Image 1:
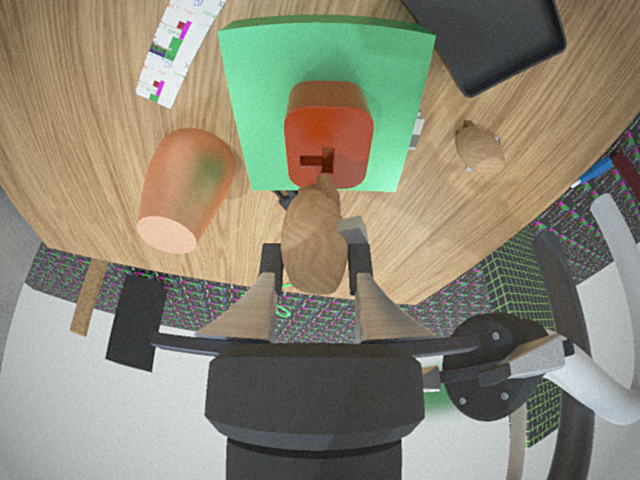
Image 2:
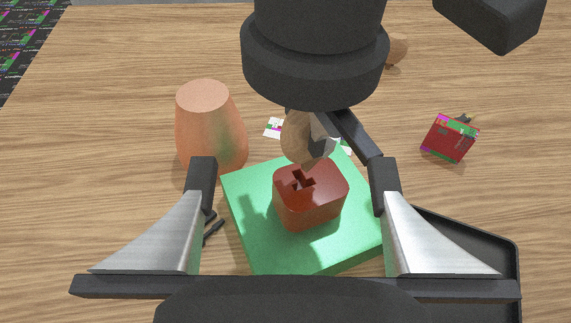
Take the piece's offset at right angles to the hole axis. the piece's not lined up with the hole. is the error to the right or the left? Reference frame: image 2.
to the right
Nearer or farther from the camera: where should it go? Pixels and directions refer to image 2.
nearer
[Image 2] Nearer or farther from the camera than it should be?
farther
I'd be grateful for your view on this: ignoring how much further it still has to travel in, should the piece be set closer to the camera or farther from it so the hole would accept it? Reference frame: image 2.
closer
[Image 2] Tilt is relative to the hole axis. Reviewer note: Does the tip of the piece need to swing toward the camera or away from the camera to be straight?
The tip needs to swing 3° toward the camera.
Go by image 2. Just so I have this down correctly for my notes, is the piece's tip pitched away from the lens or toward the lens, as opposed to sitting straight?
Away
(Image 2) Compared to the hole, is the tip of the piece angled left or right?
Right.
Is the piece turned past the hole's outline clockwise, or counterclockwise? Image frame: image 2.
counterclockwise
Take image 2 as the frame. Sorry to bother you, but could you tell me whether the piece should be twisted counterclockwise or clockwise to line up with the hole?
Clockwise
